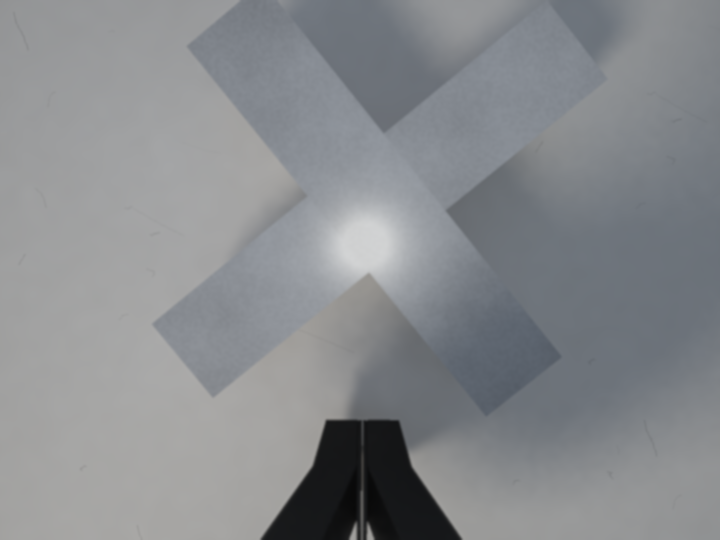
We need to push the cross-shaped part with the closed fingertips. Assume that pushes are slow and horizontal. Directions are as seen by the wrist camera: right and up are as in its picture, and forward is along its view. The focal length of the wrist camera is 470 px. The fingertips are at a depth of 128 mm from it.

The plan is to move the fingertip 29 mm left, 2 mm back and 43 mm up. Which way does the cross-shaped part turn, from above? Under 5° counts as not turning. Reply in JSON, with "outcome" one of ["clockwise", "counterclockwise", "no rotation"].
{"outcome": "clockwise"}

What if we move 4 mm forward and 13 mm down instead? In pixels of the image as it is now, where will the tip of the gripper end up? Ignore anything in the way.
(362, 485)

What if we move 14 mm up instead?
(362, 393)

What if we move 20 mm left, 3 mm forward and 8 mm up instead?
(290, 411)
